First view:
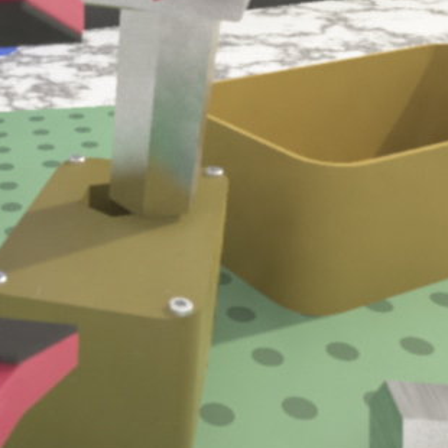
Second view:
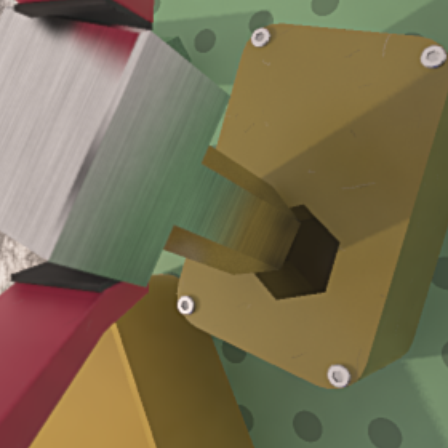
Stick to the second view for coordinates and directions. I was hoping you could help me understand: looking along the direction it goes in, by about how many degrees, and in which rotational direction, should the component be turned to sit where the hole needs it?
4° counterclockwise
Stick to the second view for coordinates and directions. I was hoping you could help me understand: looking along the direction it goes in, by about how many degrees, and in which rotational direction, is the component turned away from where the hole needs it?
4° clockwise
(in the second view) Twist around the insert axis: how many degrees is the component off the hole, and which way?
4°, clockwise
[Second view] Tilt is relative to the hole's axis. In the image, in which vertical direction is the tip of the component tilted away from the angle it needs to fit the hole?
Down
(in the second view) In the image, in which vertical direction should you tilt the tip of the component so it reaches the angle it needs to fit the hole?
Up
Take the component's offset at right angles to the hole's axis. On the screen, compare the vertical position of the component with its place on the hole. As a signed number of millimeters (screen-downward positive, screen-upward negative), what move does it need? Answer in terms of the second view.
+6.1 mm
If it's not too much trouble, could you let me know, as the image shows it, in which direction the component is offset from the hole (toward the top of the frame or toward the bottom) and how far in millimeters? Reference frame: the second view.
Toward the top of the frame, 6.1 mm
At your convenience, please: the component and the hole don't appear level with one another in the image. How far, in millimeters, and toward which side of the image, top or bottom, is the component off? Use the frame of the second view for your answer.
Toward the top, 6.1 mm
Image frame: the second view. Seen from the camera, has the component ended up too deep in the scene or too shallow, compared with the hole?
Too deep
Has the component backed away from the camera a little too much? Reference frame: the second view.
Yes
